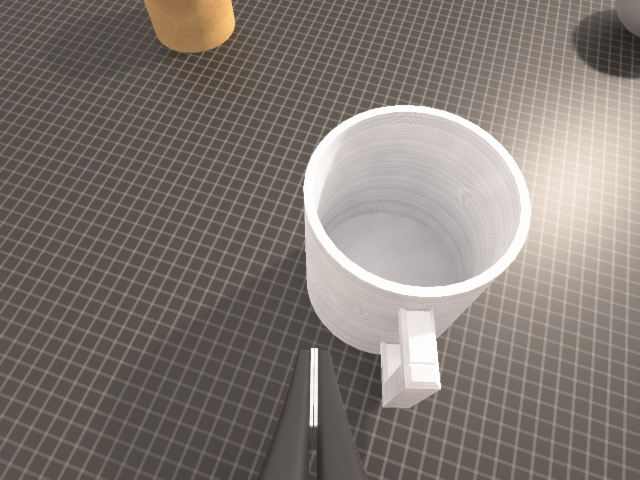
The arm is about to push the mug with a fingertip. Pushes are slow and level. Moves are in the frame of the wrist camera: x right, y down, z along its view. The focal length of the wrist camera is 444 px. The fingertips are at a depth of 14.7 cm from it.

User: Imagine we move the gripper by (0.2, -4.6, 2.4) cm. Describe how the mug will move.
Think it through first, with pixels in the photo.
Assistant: The push goes from (314, 359) to (320, 222).
In the photo, it goes mostly up.
The center of mass is at (394, 259). Projected to the push's height, it's at (413, 214).
The push's line passes left of the center of mass.
Pushing up, left of the center of mass, turns it clockwise.
Answer: It slides, and turns clockwise by about 15° (seen from above).
